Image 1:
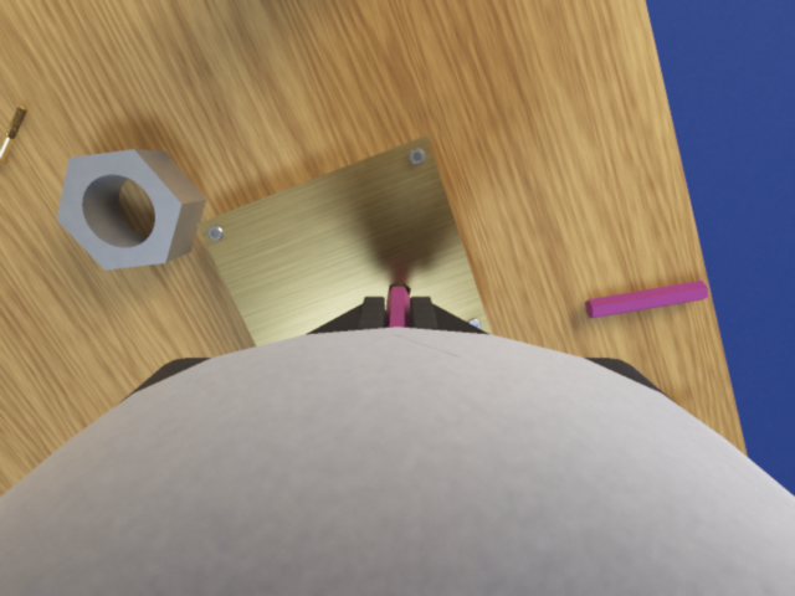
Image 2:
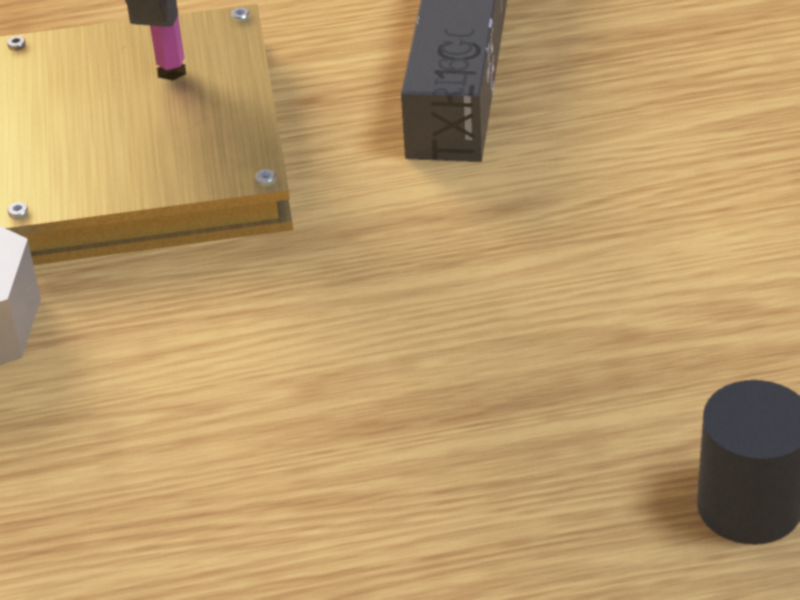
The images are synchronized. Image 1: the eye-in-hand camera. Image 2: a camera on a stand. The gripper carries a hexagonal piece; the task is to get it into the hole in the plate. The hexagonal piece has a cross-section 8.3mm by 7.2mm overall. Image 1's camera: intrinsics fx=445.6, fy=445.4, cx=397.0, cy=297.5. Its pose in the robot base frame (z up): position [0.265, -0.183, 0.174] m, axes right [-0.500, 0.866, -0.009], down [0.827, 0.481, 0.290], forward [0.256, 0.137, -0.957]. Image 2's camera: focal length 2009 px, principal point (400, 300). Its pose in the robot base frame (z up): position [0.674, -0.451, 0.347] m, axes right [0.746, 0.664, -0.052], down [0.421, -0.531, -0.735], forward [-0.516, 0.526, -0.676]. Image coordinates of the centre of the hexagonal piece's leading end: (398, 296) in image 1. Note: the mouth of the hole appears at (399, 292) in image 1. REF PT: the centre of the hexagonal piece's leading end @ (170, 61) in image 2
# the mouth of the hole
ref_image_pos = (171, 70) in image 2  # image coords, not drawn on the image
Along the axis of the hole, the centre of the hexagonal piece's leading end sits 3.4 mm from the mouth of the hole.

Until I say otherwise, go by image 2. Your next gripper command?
Twist the hexagonal piece 20° counterclockwise, as seen from its back end. Then push it straight in.
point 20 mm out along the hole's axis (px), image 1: (398, 309)
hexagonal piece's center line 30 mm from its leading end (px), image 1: (397, 324)
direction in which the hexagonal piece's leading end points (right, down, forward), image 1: [0.01, -0.29, 0.96]
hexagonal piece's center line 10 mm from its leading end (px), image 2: (165, 32)
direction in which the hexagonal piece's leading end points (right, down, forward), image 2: [0.05, 0.74, 0.68]
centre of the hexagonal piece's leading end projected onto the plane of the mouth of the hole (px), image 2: (172, 71)
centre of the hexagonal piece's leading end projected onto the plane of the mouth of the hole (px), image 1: (398, 293)
